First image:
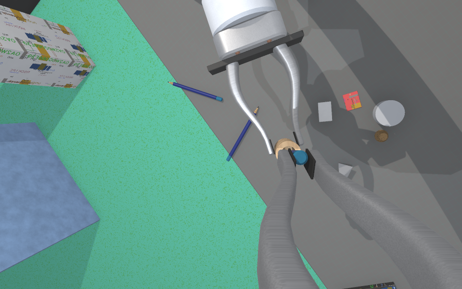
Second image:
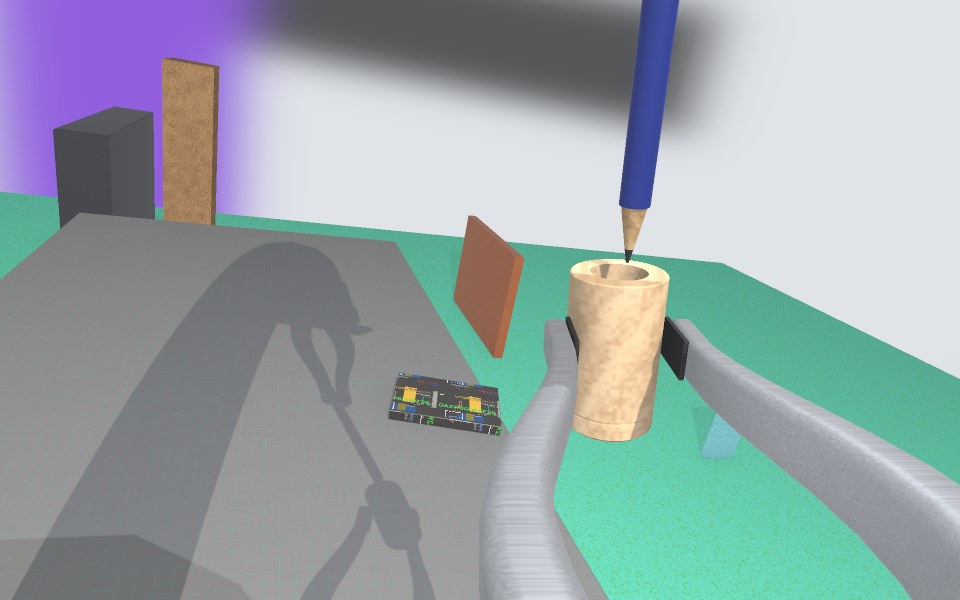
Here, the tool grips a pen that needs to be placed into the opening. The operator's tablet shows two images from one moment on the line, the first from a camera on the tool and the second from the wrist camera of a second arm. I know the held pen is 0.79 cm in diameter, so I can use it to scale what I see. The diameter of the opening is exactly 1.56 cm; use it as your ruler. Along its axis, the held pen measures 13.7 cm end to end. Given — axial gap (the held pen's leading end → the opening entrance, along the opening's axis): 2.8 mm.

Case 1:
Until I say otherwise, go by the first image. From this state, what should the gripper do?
Swing the pen's back end 2 degrees right and 6 degrees down in the image, pivoting on its leading end. Then push it straight in.
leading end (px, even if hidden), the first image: (286, 154)
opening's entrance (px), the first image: (288, 153)
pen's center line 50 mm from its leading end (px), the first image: (290, 155)
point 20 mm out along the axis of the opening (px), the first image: (290, 156)
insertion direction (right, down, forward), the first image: [0.12, -0.09, 0.99]
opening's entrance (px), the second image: (619, 271)
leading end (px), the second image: (627, 262)
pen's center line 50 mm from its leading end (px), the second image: (652, 60)
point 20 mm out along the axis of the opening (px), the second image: (625, 197)
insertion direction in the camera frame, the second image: [0.00, 0.94, 0.34]
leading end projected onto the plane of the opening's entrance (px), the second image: (626, 272)
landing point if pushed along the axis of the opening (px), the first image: (286, 153)
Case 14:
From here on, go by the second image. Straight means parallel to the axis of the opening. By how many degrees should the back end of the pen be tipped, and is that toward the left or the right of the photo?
2°, toward the left.
